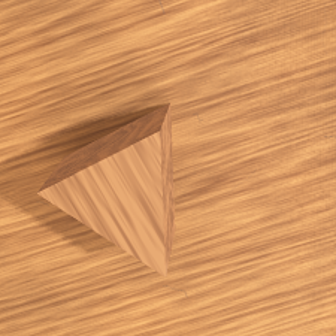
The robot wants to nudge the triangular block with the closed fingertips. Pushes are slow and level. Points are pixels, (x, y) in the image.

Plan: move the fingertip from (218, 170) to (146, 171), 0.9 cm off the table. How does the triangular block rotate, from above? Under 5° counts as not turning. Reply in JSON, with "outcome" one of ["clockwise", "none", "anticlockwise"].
{"outcome": "none"}

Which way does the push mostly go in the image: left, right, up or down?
left
